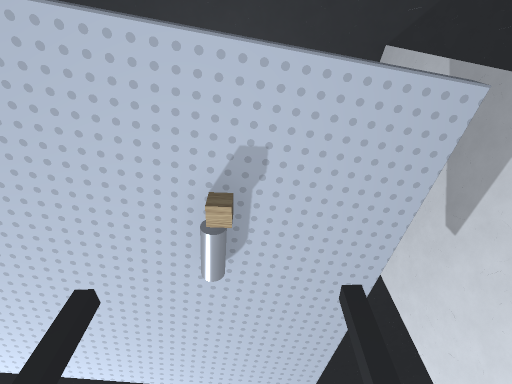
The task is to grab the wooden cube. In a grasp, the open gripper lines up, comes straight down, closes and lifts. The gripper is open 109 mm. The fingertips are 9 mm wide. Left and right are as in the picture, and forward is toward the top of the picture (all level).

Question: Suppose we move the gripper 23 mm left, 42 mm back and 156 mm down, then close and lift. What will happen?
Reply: The fingers miss it, and close on air.

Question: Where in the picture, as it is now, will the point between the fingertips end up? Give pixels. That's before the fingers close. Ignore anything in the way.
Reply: (216, 190)

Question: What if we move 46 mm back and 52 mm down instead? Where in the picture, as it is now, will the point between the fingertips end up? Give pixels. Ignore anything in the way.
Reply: (231, 274)

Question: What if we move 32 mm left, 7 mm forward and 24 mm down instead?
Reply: (159, 244)
